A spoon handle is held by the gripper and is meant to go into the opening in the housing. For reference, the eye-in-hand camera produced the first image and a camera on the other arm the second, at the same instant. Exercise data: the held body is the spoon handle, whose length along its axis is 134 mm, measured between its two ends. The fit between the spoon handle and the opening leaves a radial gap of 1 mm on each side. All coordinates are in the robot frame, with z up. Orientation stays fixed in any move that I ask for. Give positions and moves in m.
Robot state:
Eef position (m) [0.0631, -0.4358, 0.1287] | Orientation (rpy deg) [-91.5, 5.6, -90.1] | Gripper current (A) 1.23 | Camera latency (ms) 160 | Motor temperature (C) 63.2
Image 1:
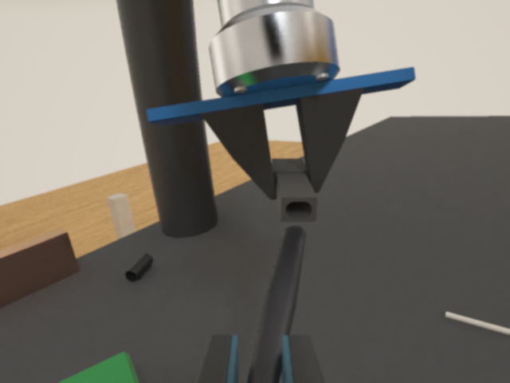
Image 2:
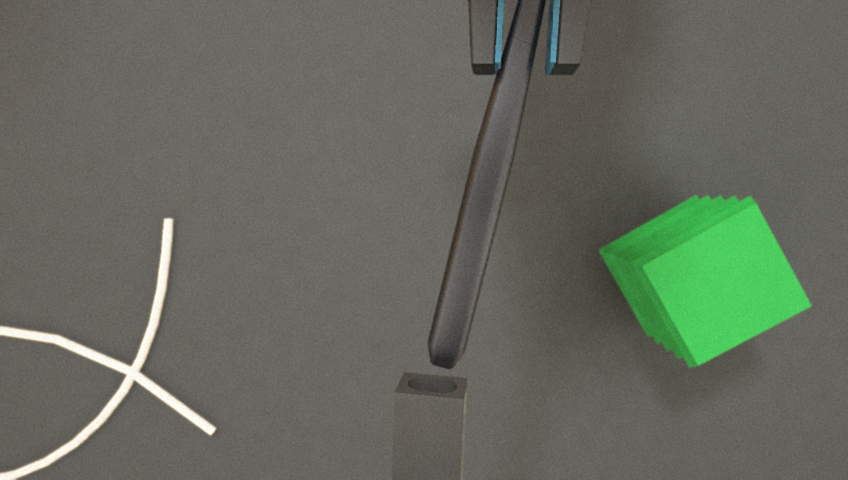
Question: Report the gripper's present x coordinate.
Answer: 0.0631
